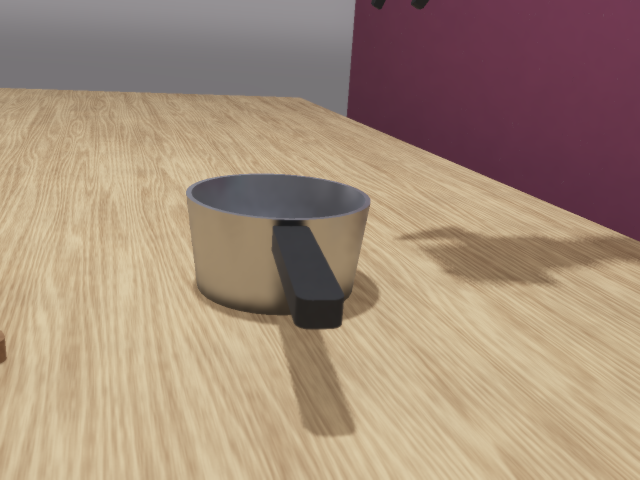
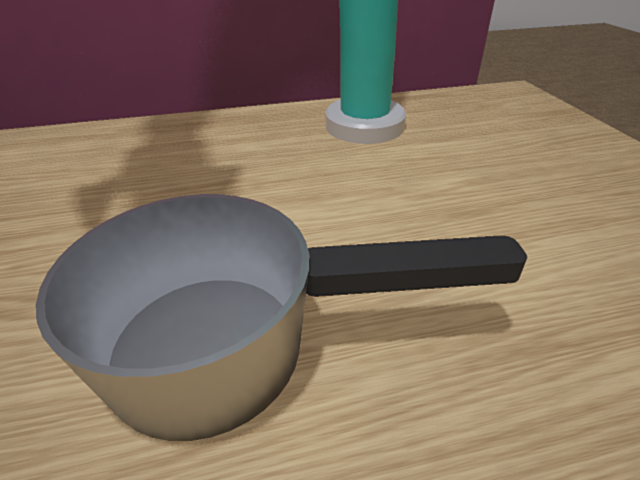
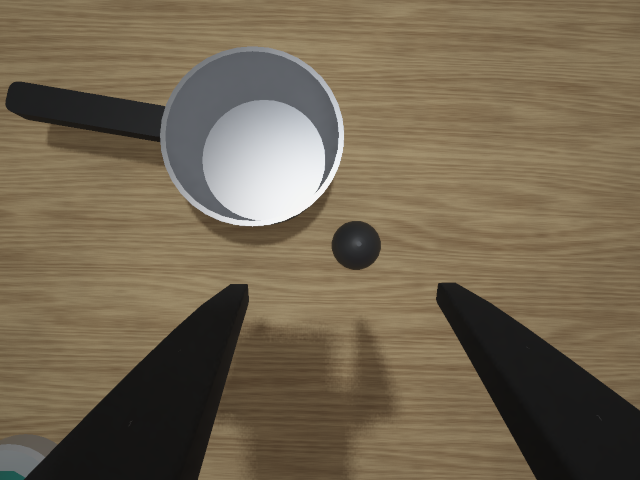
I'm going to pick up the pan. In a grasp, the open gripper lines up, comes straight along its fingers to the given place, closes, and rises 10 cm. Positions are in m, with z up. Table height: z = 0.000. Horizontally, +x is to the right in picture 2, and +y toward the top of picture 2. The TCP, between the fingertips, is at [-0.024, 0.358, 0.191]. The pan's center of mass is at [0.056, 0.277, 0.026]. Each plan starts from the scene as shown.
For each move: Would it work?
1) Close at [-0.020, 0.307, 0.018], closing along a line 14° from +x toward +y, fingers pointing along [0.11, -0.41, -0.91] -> No.
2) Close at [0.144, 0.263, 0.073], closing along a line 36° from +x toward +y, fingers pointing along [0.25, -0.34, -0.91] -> No.
